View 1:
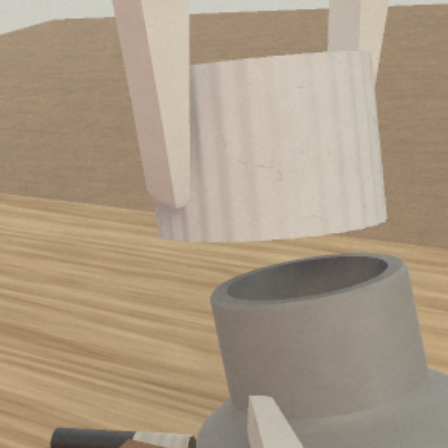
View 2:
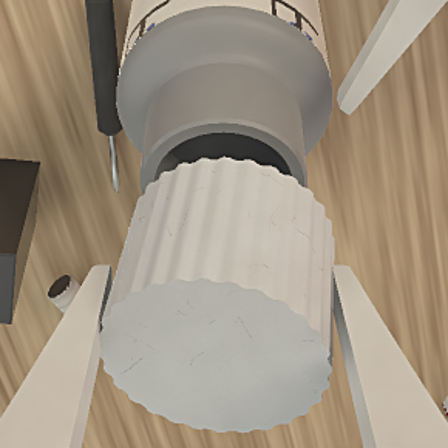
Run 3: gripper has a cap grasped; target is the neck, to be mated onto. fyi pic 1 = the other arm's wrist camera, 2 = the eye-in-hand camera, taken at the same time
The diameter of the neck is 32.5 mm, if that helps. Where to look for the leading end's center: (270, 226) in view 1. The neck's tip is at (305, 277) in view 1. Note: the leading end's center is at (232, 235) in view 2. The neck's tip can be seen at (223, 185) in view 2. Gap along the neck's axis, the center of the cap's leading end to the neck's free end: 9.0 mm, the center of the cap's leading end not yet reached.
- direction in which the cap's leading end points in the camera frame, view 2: [0.13, -0.52, 0.84]
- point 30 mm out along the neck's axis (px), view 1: (269, 99)
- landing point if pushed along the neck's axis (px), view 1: (281, 279)
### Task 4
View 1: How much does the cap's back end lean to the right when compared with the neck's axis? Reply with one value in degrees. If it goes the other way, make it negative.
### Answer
6
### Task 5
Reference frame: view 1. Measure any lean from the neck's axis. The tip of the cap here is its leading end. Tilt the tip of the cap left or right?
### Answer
Right
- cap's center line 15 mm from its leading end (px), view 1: (262, 136)
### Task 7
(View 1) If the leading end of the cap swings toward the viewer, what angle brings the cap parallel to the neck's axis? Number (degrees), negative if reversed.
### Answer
-3
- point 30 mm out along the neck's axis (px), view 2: (222, 316)
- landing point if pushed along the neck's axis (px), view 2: (232, 200)
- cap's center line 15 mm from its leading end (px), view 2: (222, 299)
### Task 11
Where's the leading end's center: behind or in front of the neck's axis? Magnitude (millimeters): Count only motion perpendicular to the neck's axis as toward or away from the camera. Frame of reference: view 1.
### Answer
behind, 1.7 mm
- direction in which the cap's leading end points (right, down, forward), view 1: [0.09, 1.00, -0.02]
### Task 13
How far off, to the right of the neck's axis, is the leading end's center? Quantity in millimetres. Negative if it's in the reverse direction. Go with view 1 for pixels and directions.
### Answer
-4.0
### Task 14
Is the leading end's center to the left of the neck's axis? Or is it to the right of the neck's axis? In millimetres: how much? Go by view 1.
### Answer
left, 4.0 mm
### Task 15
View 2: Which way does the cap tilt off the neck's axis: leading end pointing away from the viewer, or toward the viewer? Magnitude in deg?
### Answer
away, 2°
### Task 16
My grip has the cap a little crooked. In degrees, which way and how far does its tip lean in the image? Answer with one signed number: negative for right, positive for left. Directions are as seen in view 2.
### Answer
-7°
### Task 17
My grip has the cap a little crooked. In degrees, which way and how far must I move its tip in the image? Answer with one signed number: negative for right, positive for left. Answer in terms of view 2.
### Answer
7°
